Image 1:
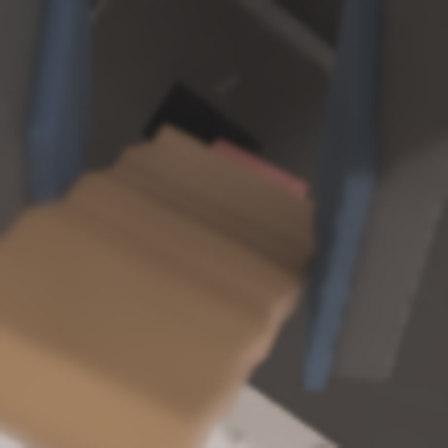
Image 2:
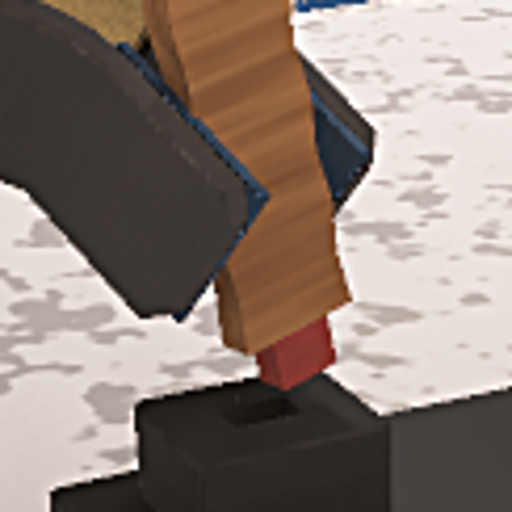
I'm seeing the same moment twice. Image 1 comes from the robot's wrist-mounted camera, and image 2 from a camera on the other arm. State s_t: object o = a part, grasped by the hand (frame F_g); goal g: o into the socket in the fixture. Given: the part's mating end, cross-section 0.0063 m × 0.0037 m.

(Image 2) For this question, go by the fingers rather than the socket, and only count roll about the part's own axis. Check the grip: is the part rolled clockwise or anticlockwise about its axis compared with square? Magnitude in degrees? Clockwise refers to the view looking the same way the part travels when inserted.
Clockwise, 17.9°
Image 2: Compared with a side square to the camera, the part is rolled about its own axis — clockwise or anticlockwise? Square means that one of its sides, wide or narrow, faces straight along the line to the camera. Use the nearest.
Anticlockwise
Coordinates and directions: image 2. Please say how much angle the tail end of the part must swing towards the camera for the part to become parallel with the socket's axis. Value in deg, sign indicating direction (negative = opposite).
-4.9
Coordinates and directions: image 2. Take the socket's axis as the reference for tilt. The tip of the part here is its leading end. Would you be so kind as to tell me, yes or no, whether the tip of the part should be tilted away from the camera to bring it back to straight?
No
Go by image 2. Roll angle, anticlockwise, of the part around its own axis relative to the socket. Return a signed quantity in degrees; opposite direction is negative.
+12.1
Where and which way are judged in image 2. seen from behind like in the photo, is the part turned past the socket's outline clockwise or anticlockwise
anticlockwise
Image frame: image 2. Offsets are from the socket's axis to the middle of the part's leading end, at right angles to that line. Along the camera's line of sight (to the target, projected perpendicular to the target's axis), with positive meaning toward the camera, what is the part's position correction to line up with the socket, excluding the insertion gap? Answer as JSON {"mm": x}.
{"mm": 2}
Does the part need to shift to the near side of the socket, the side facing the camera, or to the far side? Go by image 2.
near
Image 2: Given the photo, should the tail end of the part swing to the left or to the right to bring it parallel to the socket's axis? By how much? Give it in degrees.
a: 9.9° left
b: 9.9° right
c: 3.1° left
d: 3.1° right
b
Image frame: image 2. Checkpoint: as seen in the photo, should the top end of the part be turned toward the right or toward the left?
right
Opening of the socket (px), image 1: (202, 139)
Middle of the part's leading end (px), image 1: (253, 188)
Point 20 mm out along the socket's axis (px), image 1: (194, 227)
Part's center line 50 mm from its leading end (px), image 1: (51, 392)
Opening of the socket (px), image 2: (260, 411)
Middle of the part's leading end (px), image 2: (299, 372)
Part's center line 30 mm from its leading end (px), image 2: (231, 69)
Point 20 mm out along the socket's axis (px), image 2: (252, 204)
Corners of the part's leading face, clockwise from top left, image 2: (260, 381), (313, 352), (337, 362), (284, 392)
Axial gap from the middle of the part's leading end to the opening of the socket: 3 mm
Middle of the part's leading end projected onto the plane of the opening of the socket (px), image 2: (300, 402)
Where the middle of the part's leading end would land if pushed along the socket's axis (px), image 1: (253, 176)
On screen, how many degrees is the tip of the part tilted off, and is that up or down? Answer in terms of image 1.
6.3°, down
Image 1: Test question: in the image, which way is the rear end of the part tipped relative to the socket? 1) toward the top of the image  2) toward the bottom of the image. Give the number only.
1
